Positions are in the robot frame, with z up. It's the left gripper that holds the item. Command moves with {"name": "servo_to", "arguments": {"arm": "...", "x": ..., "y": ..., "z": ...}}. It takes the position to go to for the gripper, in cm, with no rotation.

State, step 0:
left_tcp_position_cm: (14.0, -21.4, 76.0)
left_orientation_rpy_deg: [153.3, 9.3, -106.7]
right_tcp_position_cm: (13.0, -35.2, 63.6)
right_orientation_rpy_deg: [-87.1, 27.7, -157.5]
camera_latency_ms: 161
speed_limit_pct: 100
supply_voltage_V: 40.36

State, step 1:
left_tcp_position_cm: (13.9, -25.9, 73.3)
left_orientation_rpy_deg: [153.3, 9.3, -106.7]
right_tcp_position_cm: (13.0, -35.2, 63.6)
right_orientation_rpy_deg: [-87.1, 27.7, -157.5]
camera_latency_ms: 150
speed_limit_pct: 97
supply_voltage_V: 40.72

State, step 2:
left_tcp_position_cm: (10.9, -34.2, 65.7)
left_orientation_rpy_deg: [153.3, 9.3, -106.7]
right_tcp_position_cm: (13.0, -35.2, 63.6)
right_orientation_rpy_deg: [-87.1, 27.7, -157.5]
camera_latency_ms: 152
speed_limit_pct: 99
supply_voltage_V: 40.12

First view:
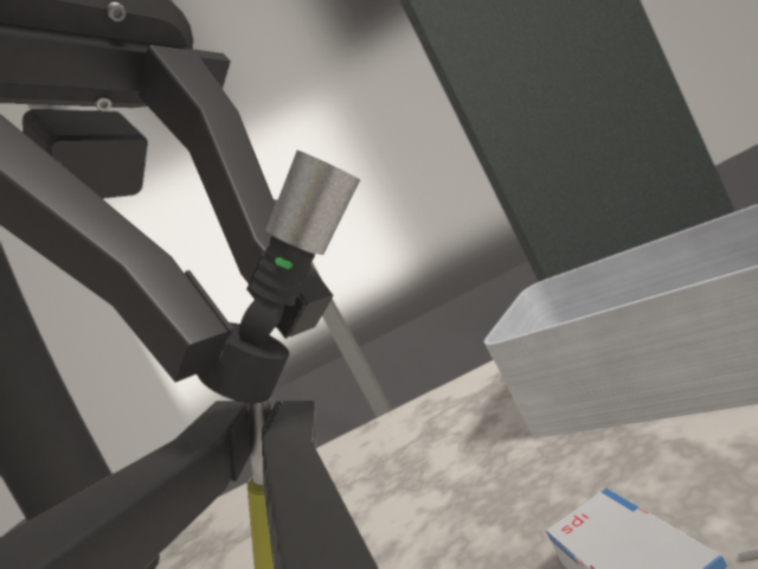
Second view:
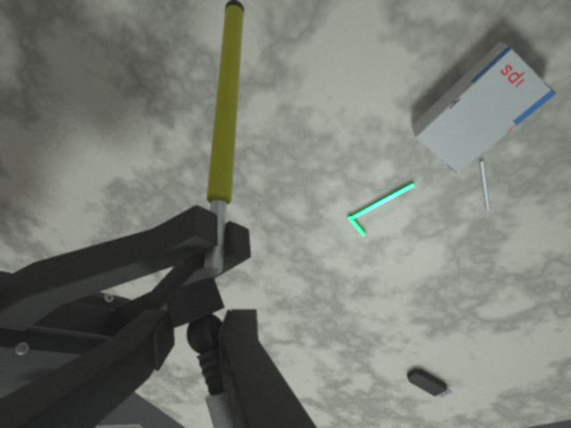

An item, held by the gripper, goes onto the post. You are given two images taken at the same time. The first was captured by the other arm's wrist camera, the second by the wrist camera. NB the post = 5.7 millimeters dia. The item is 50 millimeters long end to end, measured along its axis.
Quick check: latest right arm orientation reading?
[-87.1, 27.7, -157.5]
